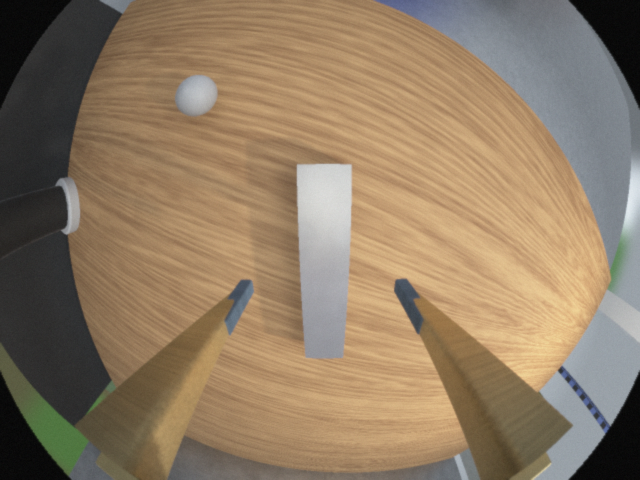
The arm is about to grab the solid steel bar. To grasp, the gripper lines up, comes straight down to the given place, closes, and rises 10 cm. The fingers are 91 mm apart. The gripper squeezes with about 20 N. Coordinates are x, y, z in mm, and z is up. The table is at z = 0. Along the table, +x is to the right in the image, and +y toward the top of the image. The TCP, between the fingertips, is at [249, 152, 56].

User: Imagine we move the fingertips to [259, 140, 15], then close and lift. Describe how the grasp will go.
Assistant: It's held firmly, and lifts cleanly.

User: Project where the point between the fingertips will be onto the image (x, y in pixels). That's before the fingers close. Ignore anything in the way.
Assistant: [335, 275]

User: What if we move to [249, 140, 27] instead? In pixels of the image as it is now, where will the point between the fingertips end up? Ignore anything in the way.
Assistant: [323, 282]

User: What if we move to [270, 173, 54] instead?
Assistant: [358, 254]

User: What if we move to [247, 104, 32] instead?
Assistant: [320, 322]

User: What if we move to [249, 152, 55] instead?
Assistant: [323, 287]

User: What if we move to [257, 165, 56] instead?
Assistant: [336, 268]

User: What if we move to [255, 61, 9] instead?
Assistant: [329, 340]

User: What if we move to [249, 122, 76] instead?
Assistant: [323, 343]

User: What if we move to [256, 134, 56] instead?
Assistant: [334, 310]
